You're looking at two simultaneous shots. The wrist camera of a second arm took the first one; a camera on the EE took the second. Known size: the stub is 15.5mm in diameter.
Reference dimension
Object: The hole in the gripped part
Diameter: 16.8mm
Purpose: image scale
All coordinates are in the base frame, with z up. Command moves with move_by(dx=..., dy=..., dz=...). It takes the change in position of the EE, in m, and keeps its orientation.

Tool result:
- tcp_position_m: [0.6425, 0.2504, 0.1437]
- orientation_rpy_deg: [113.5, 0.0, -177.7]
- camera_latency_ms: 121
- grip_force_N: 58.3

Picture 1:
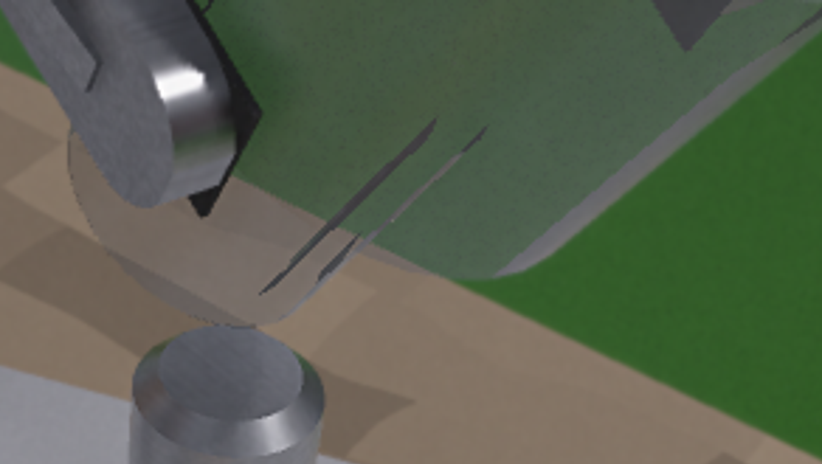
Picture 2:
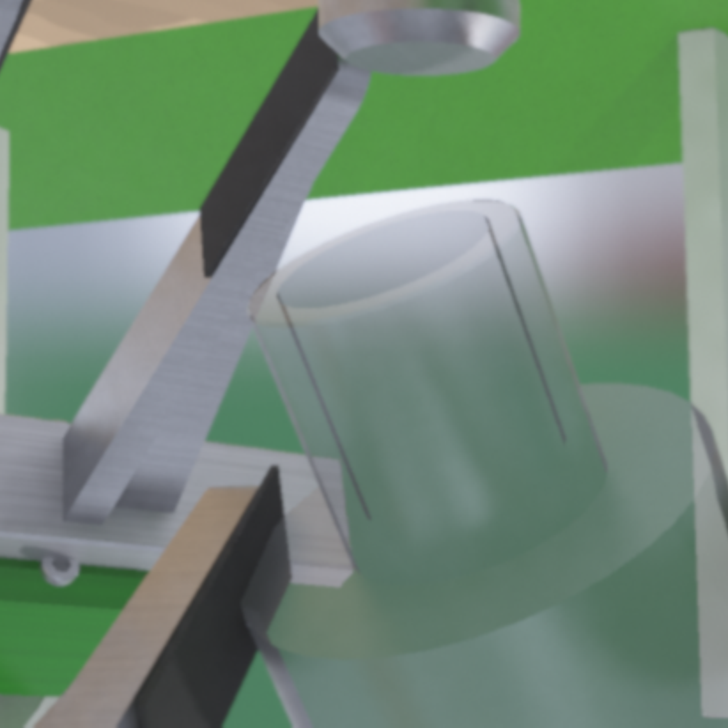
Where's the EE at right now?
[0.6425, 0.2504, 0.1437]

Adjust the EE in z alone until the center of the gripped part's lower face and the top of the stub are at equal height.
move_by(dx=0.0000, dy=0.0000, dz=-0.0157)
